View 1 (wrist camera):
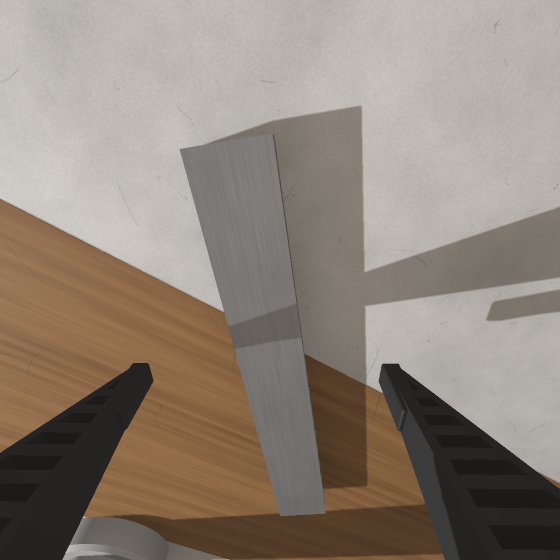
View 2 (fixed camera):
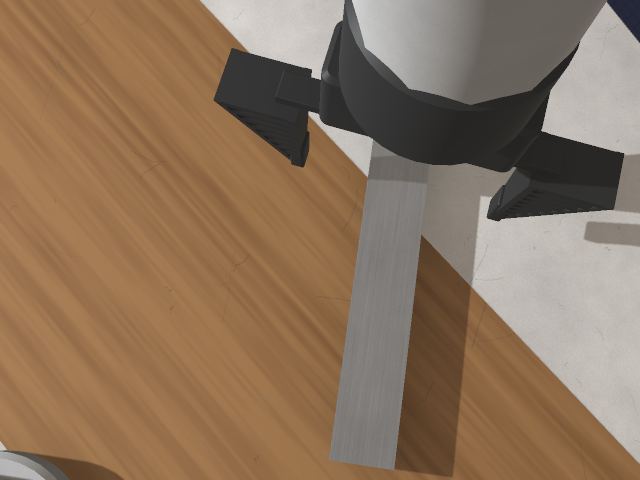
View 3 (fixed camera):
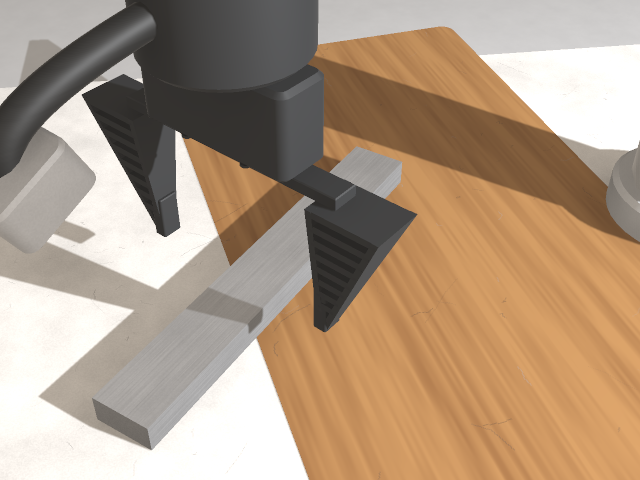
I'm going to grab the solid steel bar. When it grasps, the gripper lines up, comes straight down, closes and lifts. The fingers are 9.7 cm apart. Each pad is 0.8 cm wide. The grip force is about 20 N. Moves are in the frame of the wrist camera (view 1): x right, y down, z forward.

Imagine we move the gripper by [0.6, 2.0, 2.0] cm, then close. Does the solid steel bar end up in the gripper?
No.

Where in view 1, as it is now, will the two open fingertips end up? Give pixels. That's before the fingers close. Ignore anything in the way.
[182, 398] and [376, 399]

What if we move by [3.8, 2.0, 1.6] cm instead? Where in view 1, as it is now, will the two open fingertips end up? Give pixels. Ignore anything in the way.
[244, 402] and [446, 403]

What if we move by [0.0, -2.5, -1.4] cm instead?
[135, 317] and [392, 316]

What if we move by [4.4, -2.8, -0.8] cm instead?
[251, 308] and [497, 307]

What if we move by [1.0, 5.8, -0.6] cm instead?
[170, 519] and [410, 522]

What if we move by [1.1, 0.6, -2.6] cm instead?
[149, 416] and [442, 418]
